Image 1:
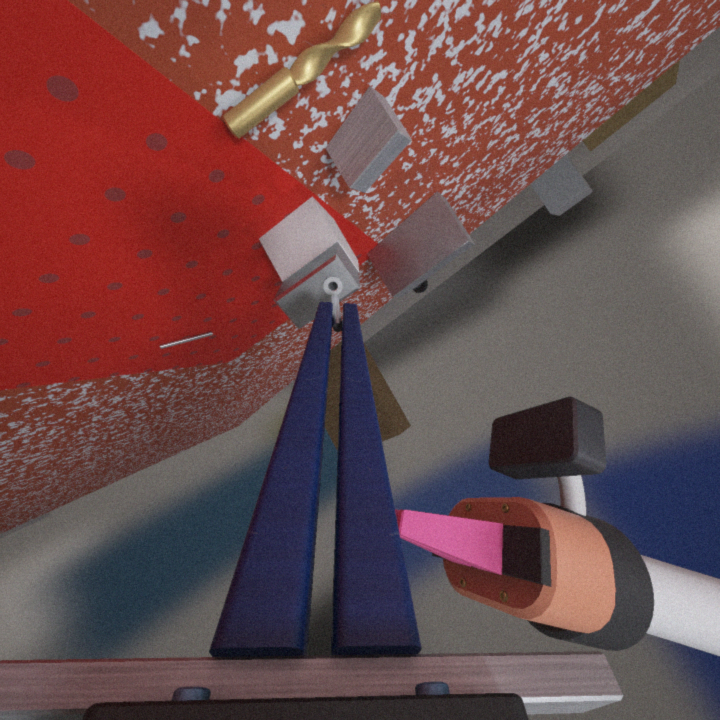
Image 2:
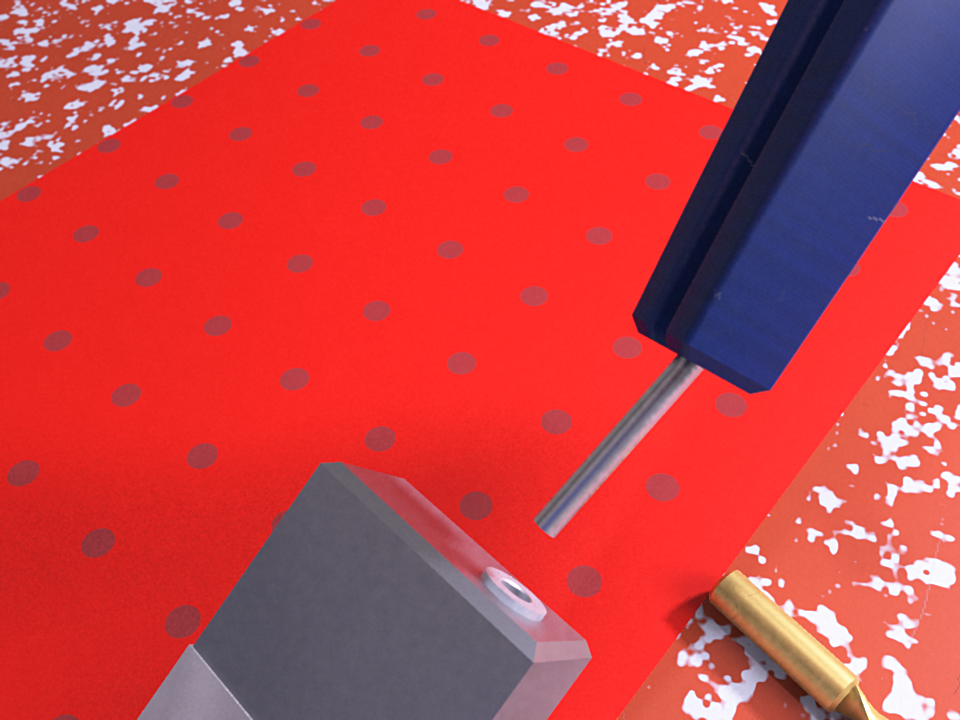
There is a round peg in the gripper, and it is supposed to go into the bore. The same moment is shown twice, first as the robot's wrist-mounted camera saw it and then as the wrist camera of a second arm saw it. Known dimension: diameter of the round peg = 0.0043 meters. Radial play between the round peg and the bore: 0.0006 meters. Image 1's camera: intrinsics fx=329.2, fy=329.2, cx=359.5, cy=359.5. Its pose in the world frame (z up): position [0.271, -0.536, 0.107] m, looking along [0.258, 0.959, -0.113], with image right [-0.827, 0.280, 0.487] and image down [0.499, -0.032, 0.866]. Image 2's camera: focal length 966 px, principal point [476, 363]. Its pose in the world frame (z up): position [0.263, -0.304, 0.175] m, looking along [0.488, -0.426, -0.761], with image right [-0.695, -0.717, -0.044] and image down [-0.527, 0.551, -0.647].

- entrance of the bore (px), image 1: [332, 286]
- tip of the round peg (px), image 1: [334, 298]
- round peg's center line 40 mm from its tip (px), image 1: [337, 321]
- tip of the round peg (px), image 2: [543, 527]
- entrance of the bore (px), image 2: [516, 590]
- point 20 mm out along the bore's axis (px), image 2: [592, 484]
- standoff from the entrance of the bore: 11 mm
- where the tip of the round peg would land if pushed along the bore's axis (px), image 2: [502, 585]
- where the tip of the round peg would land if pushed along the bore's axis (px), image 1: [335, 291]

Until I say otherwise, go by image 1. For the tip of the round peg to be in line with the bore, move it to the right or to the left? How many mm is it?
left, 2 mm

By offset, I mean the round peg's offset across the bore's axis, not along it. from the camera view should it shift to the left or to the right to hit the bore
to the left

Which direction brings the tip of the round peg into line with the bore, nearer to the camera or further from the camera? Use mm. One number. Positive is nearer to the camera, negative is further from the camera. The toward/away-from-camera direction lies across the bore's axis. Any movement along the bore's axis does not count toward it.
3

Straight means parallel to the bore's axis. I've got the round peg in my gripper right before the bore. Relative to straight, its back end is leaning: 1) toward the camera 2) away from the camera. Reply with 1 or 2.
1

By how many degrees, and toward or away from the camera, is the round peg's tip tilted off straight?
5 degrees, away from the camera.

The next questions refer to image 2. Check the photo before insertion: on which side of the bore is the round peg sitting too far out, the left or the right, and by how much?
The left, 2 mm

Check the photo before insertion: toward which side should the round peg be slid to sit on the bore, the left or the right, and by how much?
The right, 2 mm

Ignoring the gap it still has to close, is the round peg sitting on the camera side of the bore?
Yes
